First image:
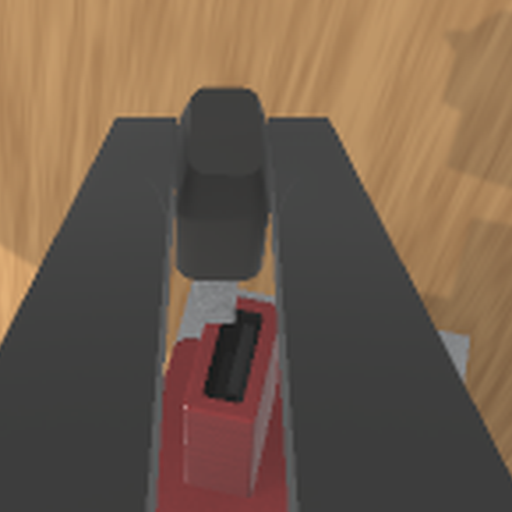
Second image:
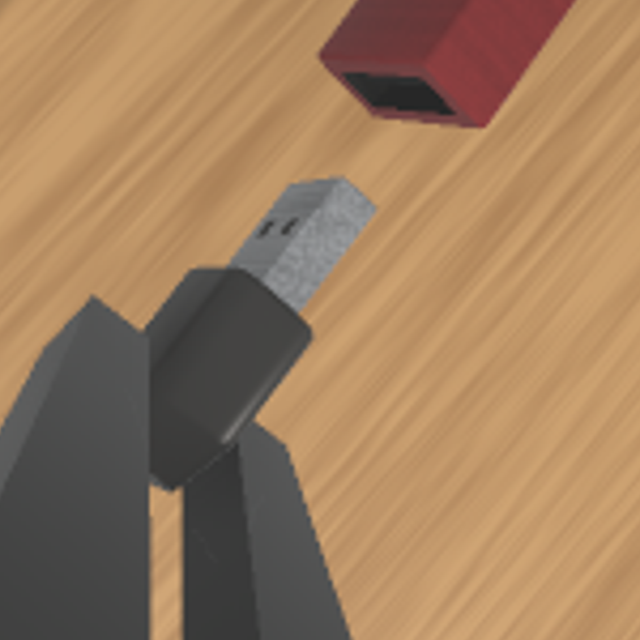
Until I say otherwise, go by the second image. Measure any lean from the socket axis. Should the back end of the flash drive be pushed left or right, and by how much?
Right, 2°

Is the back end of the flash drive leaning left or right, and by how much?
Left, 2°

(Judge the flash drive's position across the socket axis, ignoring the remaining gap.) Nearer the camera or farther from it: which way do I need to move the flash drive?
Nearer the camera.

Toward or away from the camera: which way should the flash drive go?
Toward the camera
